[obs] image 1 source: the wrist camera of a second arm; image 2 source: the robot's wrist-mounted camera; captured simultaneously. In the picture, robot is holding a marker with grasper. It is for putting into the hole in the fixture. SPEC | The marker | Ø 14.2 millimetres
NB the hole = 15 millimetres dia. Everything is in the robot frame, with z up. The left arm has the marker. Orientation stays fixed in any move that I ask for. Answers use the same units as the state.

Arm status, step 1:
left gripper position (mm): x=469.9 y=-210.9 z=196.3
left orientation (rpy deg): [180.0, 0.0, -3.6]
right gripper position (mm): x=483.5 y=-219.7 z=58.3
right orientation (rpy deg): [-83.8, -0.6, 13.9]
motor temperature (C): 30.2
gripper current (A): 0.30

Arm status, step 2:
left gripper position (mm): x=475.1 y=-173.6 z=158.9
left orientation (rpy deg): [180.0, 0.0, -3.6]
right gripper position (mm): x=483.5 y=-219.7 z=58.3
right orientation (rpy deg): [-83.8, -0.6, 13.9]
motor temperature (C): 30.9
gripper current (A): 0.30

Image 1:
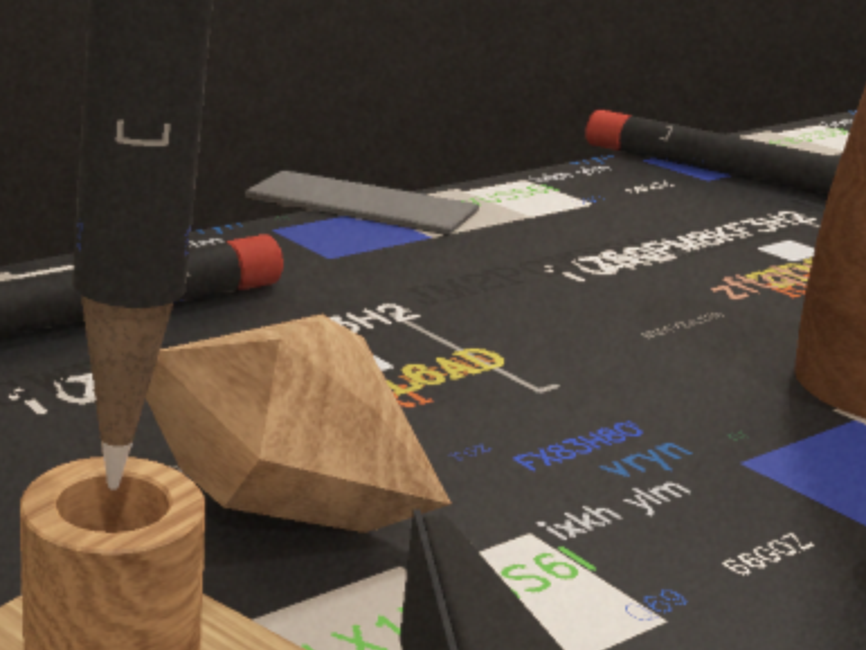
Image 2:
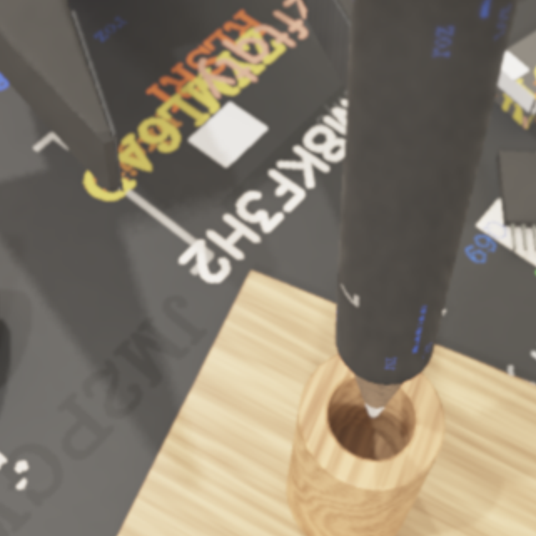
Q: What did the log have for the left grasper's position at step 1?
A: x=469.9 y=-210.9 z=196.3

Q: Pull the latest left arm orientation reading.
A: [180.0, 0.0, -3.6]
